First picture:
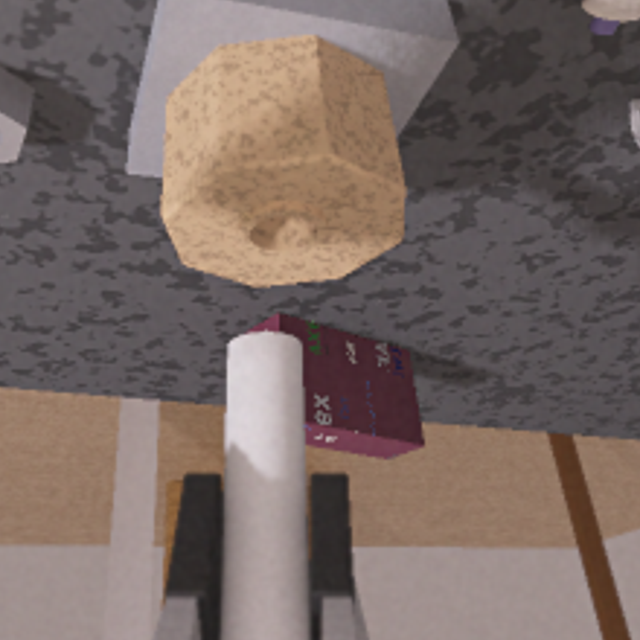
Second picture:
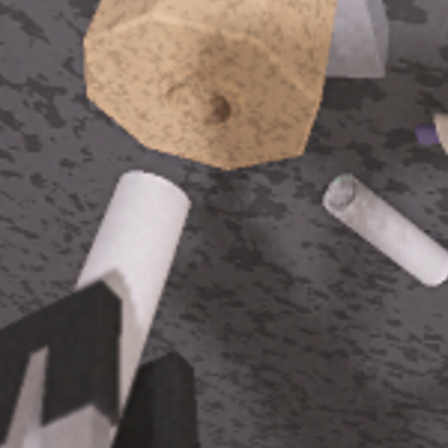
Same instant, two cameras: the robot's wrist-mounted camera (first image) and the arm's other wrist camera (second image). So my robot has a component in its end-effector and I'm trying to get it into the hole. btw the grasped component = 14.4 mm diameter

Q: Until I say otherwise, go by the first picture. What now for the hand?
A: Tilt the component's rear end 2° right, pivoting on its tip. Shift the component 5.0 mm right. Then guide it straight in.
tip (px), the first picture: (265, 346)
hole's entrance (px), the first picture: (282, 234)
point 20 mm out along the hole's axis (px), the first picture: (288, 320)
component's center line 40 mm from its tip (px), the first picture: (265, 583)
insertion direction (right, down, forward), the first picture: [-0.08, -0.78, 0.62]
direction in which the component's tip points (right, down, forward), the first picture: [-0.04, -0.80, 0.60]
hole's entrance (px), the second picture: (198, 104)
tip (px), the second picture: (154, 194)
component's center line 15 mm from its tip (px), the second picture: (127, 266)
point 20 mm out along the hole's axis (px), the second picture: (174, 185)
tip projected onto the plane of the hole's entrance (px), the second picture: (186, 90)
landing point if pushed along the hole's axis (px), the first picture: (259, 234)
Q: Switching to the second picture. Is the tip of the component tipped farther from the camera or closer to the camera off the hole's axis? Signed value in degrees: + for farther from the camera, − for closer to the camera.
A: 1
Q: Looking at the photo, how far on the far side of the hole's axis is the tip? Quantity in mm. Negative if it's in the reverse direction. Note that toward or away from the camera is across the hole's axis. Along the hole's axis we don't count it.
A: -3.7
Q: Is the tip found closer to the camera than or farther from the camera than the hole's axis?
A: closer
